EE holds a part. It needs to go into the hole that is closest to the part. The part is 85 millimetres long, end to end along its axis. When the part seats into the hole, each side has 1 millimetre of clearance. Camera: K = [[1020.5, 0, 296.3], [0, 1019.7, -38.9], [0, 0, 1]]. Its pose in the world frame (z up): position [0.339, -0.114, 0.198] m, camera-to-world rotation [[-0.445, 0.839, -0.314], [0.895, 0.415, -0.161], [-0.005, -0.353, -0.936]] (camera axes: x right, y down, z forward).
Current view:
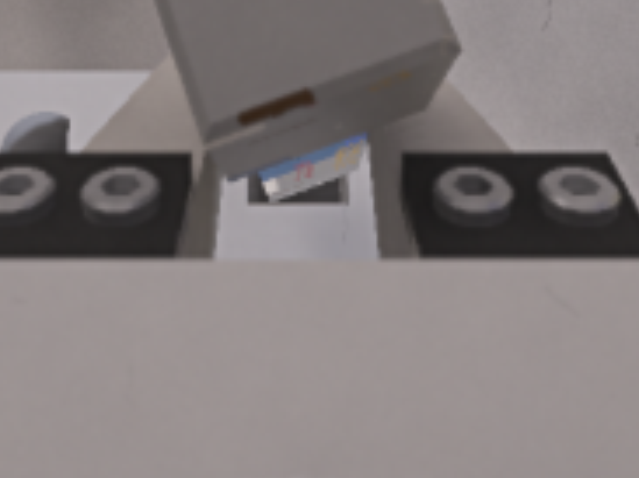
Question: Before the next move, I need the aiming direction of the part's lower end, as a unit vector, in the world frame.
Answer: [-0.04, -0.01, -1.00]
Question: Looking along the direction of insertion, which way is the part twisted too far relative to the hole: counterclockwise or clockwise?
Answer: counterclockwise
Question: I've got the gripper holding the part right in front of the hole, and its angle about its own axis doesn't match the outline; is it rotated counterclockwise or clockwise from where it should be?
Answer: It's rotated 20° counterclockwise from where it should be.
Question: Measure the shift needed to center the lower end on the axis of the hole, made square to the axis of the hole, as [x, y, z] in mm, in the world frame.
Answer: [0.0, -0.3, 0.0]
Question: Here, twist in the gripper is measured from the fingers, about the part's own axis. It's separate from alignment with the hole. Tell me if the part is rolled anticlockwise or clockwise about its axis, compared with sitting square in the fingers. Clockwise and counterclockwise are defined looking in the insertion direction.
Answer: anticlockwise
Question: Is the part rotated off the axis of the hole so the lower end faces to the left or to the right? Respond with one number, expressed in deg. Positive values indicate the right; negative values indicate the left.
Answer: 0
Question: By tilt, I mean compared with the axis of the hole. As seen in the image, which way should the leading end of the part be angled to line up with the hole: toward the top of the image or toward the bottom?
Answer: bottom
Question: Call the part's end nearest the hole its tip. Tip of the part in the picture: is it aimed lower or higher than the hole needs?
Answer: higher
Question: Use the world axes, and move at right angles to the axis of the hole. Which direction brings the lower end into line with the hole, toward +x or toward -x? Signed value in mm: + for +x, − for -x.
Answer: 0.0
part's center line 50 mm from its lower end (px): (293, 72)
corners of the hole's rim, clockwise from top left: (248, 106), (345, 105), (346, 204), (247, 204)
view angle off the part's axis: 8°
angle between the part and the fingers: 38°
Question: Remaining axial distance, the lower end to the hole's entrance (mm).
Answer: Can't tell exactly when looking along the axis: about 1 to 18 mm. A side view would help.
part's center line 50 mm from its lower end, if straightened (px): (296, 53)
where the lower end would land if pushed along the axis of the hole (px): (298, 154)
